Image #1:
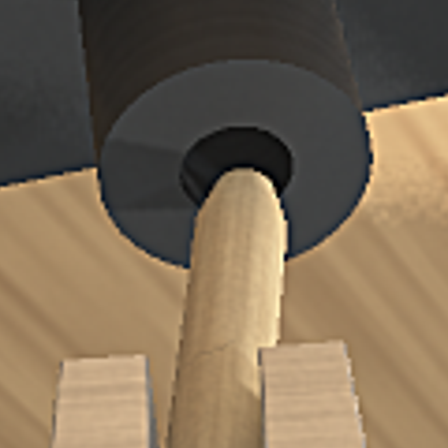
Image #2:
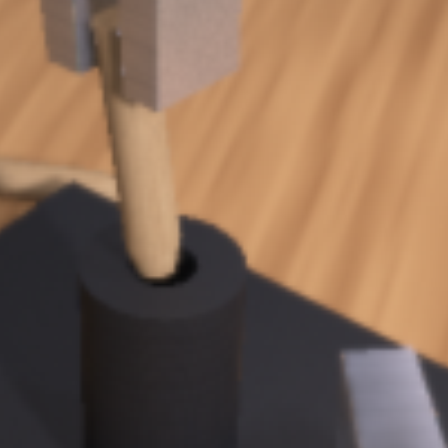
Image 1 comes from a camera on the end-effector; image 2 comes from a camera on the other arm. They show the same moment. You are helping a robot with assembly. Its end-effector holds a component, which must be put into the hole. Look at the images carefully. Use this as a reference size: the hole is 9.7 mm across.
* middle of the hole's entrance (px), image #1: (236, 171)
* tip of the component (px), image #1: (244, 191)
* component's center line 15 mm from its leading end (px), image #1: (231, 314)
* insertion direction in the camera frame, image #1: [-0.17, -0.71, 0.69]
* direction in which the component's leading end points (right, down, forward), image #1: [0.03, -0.71, 0.70]
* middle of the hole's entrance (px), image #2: (163, 264)
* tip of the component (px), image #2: (156, 268)
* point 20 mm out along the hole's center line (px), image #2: (165, 144)
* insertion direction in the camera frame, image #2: [-0.04, 0.74, 0.67]
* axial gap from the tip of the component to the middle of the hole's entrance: 0.06 cm
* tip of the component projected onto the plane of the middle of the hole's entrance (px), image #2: (156, 272)
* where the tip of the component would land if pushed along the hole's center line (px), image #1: (244, 186)

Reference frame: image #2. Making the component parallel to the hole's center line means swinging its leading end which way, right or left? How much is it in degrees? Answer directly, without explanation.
8° left

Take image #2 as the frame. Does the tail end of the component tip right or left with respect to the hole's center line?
left

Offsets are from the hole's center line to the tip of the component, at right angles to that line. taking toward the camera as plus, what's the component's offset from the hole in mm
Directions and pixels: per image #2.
+1.7 mm

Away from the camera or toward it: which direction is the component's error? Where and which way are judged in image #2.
Toward the camera.

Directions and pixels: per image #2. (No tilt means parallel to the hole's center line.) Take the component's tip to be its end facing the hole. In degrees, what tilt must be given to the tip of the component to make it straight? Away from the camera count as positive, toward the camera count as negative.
+8°

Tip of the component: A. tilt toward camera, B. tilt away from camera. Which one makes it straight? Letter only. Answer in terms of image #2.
B

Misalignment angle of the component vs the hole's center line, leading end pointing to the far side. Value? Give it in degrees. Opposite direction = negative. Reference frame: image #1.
1
